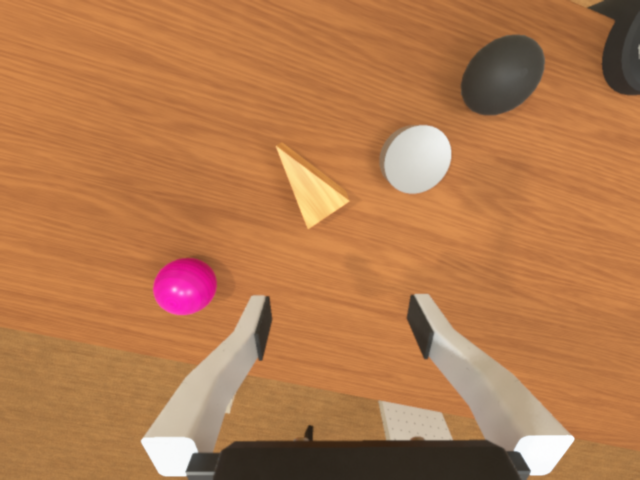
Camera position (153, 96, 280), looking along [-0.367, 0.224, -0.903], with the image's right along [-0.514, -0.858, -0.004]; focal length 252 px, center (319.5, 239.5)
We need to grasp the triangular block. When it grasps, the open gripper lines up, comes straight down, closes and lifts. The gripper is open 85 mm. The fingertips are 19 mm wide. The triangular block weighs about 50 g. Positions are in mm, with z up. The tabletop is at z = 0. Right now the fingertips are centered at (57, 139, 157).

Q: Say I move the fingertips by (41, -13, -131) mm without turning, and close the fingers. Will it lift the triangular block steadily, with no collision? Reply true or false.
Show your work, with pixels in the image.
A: Open fingertips: (281, 189) and (364, 188)
Their height above the table: 26 mm
Way in: clear.
The fingers overlap it by 15 mm from their tips.
Width at the pads: 44 mm
Once gripped, the pads press on it about 15° from head-on.
Weight: about 50 g
Center of mass: (312, 189), 6 mm horizontally from the middle of where it's gripped
The pads can hold that.
Answer: true

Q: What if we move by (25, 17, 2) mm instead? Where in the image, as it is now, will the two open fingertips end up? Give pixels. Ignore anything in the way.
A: (222, 293) and (366, 291)

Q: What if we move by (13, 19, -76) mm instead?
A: (260, 248) and (356, 247)
